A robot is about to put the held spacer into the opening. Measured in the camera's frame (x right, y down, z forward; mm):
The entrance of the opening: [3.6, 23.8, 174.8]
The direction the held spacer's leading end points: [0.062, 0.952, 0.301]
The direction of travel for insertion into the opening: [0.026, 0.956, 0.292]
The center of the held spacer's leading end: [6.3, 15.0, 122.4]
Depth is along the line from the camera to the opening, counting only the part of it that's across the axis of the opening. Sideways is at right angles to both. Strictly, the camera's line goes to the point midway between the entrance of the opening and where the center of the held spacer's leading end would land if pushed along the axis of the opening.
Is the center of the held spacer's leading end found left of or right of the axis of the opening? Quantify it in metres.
0.0045 m right
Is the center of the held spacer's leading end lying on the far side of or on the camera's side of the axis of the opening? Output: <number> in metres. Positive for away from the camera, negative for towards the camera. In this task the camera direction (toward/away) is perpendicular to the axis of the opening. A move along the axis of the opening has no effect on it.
-0.0474
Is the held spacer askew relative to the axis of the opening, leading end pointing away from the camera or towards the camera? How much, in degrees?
1° away
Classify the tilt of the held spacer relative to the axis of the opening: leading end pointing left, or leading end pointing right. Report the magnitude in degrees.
2° right
